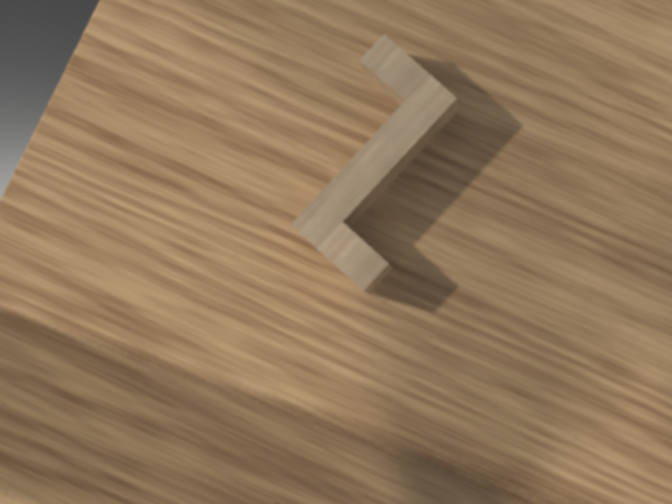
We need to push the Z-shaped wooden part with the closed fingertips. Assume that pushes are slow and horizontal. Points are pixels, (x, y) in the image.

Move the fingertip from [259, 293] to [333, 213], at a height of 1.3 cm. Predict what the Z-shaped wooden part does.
It slides along with almost no turn.
